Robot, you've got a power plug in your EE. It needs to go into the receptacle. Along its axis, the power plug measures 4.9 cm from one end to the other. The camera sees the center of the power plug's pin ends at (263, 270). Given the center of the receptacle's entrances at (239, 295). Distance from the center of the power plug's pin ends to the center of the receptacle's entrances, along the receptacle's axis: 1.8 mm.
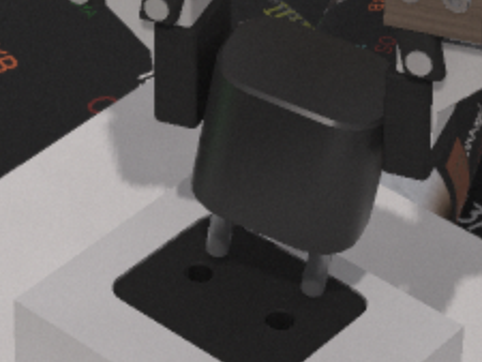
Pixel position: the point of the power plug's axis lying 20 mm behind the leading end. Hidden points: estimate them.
(282, 190)
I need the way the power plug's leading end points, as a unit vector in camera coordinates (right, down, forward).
[-0.13, 0.84, 0.52]
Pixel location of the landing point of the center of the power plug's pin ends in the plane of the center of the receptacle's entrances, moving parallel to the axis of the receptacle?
(263, 278)
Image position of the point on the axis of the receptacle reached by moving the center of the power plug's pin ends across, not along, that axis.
(239, 287)
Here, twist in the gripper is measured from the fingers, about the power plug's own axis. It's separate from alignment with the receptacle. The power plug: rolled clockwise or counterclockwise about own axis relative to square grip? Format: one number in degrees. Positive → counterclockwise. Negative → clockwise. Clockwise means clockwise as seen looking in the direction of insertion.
0
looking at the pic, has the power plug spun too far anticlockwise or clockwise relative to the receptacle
anticlockwise
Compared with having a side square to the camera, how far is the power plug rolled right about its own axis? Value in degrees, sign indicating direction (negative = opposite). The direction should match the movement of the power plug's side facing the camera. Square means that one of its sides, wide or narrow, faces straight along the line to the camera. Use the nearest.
-12
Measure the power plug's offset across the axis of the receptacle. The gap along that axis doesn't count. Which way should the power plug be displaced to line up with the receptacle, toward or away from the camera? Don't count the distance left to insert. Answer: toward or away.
toward
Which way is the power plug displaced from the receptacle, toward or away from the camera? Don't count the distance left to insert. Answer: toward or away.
away
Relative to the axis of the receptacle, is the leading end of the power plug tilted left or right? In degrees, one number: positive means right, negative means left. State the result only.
-8
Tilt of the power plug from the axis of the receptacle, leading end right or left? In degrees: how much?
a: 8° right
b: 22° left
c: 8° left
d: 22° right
c
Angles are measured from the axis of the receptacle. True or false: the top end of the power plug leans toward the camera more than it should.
True
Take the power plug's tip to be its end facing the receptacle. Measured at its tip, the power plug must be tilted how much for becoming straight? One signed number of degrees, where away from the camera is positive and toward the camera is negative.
-4°
